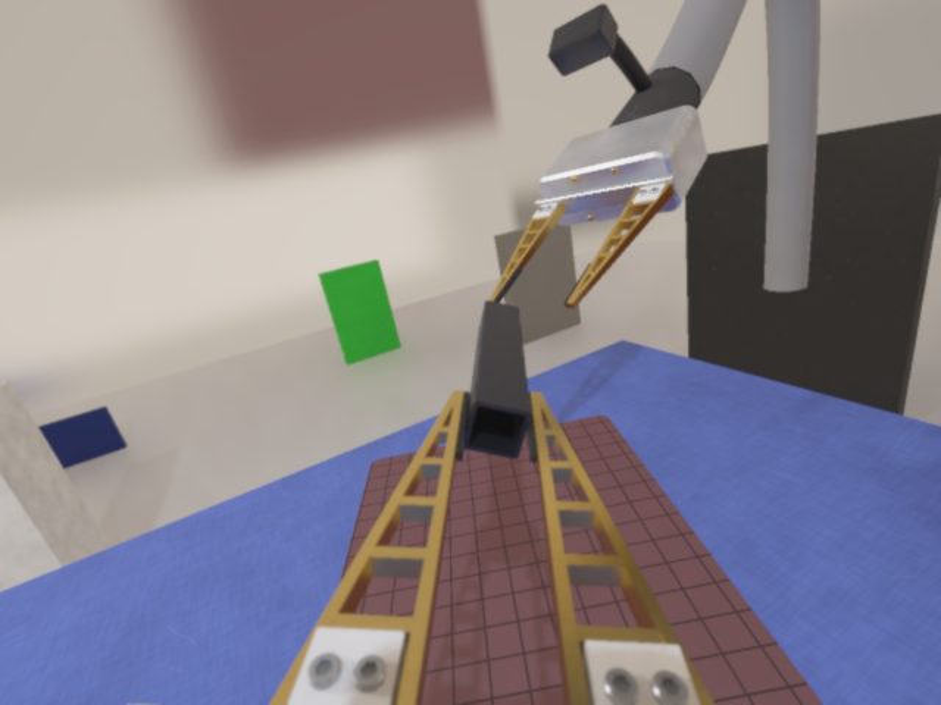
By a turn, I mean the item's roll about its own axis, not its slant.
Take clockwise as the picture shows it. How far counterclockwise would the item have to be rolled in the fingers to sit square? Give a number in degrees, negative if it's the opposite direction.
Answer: 12.2
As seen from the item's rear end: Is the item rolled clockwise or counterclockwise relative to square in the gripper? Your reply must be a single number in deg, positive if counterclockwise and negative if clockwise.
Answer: -12.2
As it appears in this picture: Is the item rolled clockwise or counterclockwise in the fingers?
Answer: Clockwise
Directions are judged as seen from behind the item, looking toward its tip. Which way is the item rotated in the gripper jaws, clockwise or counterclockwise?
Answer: Clockwise
